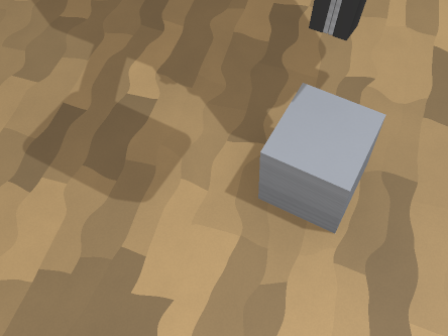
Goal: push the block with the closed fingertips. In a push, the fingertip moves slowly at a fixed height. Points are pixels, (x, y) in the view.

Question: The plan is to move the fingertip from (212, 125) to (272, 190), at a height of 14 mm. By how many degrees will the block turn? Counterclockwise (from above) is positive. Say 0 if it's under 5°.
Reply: 15
